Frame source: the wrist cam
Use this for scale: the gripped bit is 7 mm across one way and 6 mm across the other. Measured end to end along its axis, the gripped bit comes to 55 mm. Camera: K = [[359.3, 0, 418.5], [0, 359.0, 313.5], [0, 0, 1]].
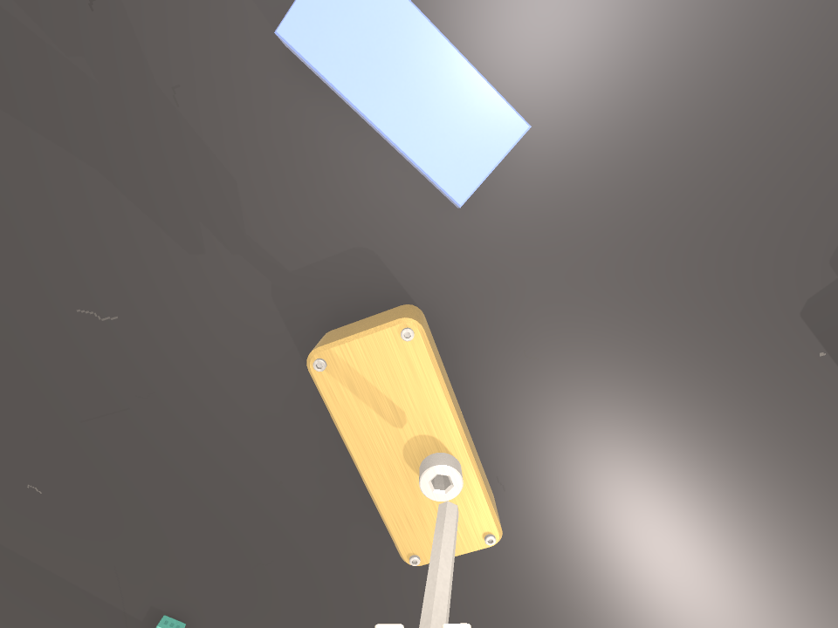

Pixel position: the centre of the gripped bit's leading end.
[448, 508]
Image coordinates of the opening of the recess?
[441, 484]
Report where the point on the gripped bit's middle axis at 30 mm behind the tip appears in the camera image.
[435, 612]
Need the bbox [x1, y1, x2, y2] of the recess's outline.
[431, 476, 450, 492]
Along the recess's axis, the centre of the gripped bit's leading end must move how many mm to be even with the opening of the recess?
10.8 mm
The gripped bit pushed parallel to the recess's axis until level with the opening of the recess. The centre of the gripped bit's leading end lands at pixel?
[446, 483]
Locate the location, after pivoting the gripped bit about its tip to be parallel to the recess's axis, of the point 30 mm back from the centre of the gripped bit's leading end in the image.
[457, 607]
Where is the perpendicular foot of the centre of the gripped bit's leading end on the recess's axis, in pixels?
[442, 509]
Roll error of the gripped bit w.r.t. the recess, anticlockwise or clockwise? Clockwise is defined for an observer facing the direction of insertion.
Clockwise
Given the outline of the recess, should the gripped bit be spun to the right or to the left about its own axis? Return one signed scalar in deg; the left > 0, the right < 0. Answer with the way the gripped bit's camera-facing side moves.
13
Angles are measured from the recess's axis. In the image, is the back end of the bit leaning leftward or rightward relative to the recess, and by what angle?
Leftward, 10°
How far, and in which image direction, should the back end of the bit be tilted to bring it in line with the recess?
10° to the right
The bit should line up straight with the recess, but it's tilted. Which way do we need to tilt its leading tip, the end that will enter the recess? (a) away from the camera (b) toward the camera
a
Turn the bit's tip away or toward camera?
away
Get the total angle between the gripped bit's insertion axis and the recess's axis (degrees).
11 degrees
